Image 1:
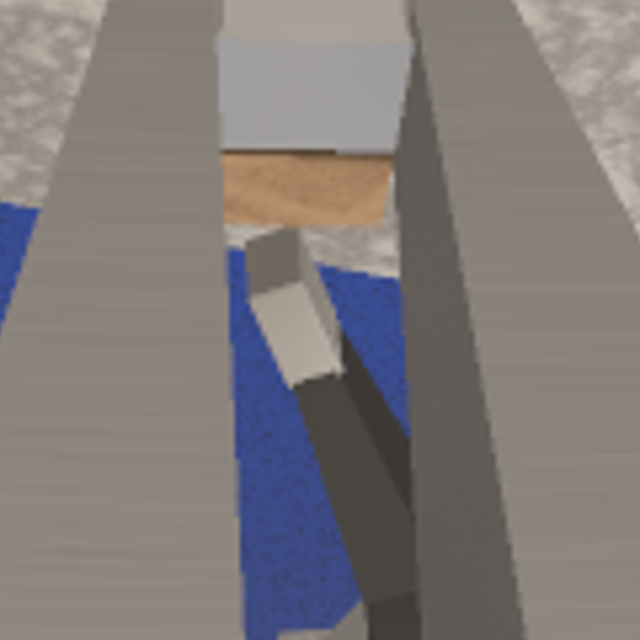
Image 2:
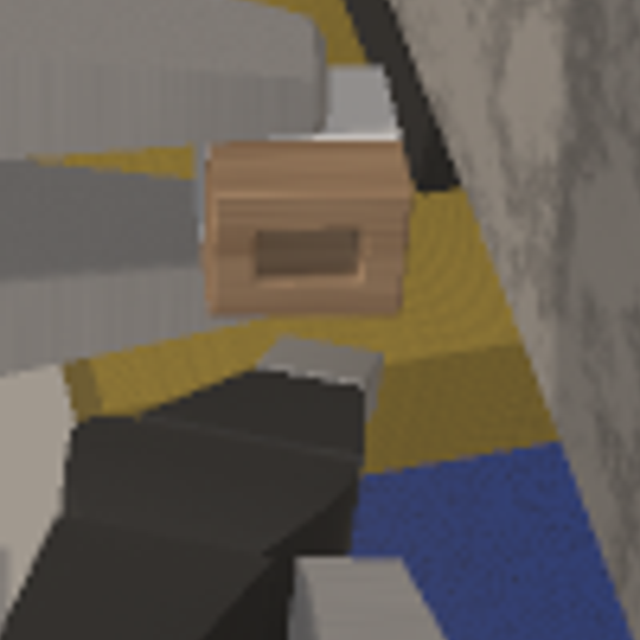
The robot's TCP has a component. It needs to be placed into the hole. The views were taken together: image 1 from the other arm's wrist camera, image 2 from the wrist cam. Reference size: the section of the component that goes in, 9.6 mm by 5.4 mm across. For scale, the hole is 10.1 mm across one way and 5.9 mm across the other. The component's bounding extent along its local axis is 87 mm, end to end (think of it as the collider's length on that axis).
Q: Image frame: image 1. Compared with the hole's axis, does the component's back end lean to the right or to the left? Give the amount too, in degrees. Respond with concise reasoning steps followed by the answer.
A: Tip at (272,260)
30 mm back along its center line: (373,483)
If it were straight, that would be at (251,428)
The difference has a component of 125.1 px to the right
At about 9.78 px/mm, that's 125.1 / 9.78 = 12.8 mm
Its back end leans asin(12.8 / 30) = 25° that way, so its tip points to the left
Answer: right, 25°
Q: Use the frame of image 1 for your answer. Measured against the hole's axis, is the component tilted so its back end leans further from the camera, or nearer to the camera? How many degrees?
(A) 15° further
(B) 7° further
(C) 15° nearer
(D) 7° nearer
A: C
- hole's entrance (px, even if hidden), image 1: (286,139)
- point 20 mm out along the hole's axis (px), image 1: (270,275)
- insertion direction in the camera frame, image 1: [0.05, -0.70, -0.71]
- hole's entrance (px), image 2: (309,257)
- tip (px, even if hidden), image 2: (329,370)
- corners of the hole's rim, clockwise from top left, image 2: (259,233), (363,232), (359,282), (256,282)
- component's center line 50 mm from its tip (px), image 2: (208,533)
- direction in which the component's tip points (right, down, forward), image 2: [0.28, -0.29, 0.92]
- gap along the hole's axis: 17.7 mm
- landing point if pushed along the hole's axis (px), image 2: (310,257)
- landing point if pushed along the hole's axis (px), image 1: (286,138)
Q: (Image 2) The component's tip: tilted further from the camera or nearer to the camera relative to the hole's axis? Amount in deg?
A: further, 27°
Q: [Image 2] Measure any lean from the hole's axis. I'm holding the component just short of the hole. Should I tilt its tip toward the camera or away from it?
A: Toward the camera.
